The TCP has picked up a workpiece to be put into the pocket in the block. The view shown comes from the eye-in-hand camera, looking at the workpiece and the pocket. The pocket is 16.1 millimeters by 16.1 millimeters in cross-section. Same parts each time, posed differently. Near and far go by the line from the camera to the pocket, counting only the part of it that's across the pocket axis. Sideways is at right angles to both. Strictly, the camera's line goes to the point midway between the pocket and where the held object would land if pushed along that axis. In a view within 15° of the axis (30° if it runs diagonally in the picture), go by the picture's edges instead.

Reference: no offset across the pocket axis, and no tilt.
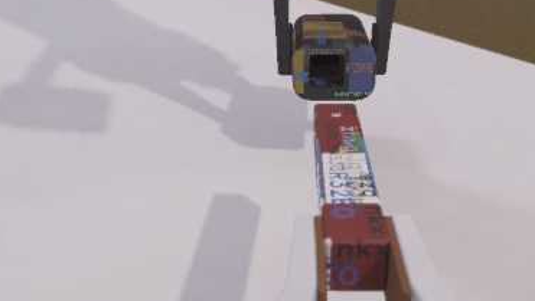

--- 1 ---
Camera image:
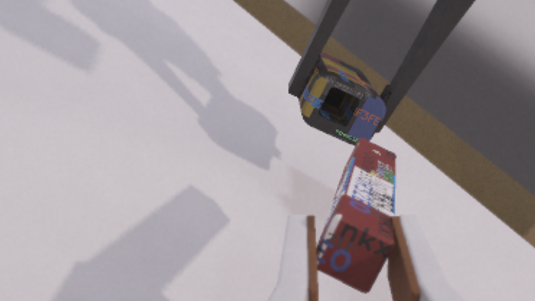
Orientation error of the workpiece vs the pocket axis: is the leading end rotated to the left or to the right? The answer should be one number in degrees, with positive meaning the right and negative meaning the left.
9
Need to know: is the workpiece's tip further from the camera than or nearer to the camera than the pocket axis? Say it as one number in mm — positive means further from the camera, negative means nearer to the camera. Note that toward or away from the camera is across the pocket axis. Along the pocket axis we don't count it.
4
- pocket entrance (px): (338, 107)
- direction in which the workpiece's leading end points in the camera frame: [0.19, -0.17, 0.97]

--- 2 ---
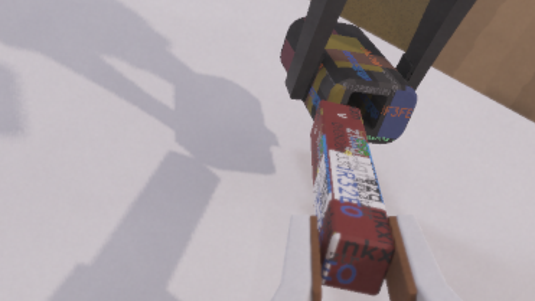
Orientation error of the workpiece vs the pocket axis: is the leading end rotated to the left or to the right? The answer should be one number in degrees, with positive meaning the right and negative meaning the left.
8
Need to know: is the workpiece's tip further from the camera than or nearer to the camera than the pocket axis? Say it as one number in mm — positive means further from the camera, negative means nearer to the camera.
-8
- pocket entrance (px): (363, 111)
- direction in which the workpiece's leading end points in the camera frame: [0.02, -0.39, 0.92]

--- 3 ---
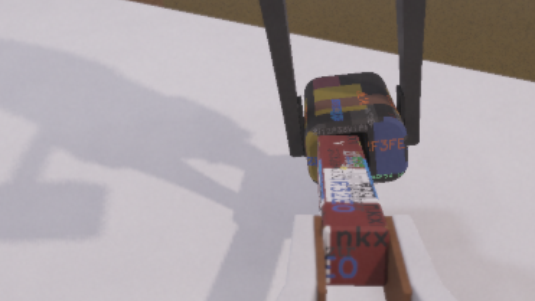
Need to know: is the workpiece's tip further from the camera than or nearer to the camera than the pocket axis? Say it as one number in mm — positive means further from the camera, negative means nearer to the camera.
-1
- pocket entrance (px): (347, 152)
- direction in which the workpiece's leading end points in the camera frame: [0.04, -0.21, 0.98]
